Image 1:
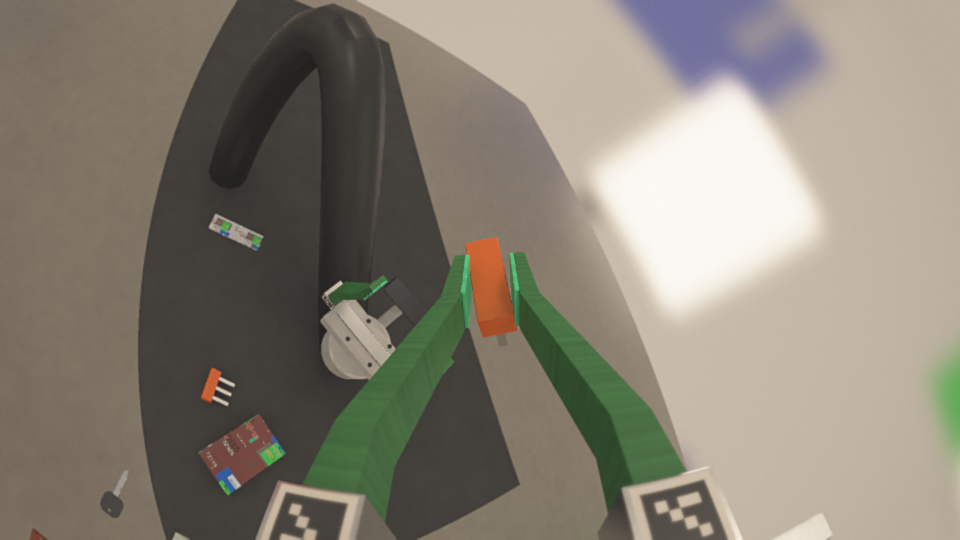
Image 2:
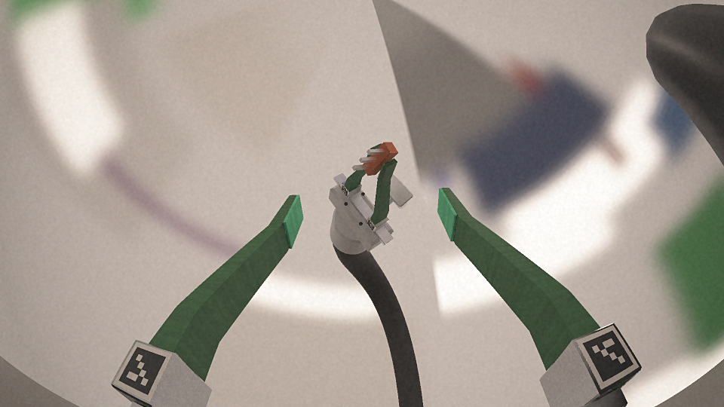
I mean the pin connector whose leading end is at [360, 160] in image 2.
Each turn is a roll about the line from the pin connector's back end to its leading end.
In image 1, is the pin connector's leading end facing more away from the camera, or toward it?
Away
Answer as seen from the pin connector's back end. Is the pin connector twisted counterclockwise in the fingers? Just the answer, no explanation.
Yes
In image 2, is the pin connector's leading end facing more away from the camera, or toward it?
Toward
